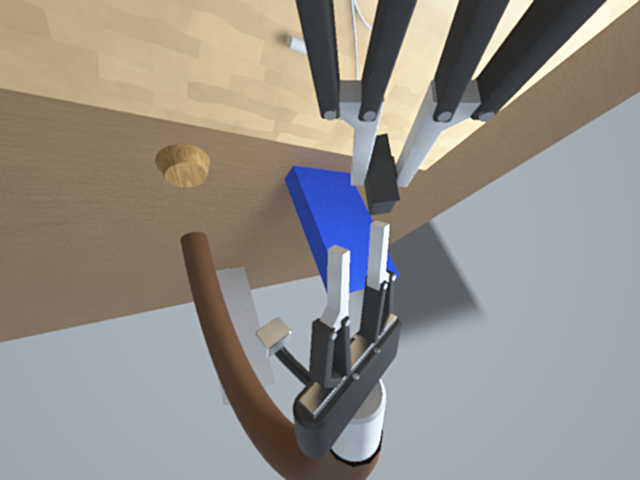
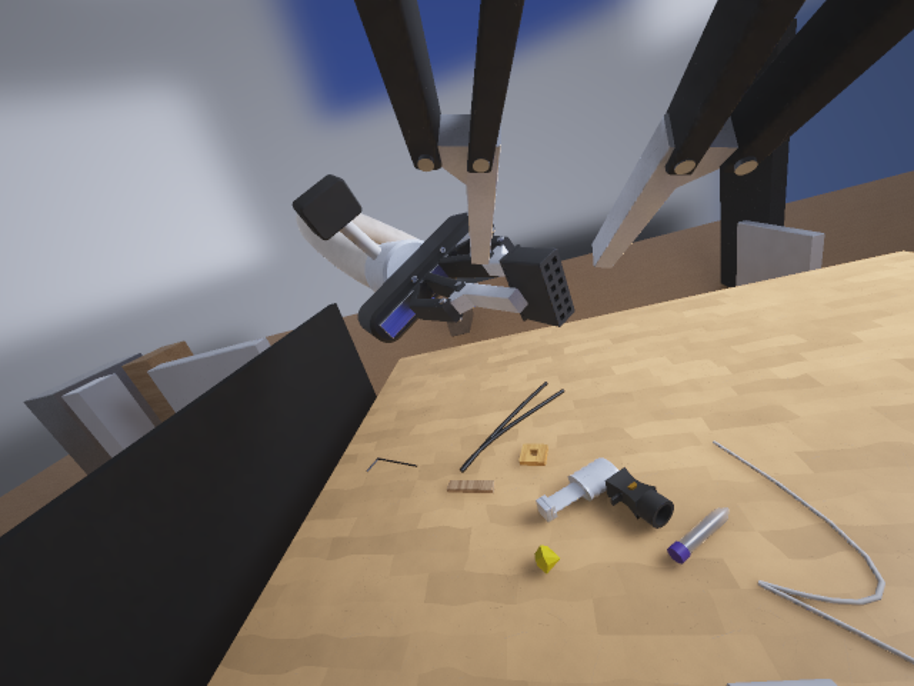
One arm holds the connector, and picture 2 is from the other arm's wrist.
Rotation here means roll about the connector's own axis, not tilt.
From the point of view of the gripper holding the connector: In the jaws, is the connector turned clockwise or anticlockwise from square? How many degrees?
anticlockwise, 10°

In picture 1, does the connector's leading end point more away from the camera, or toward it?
away
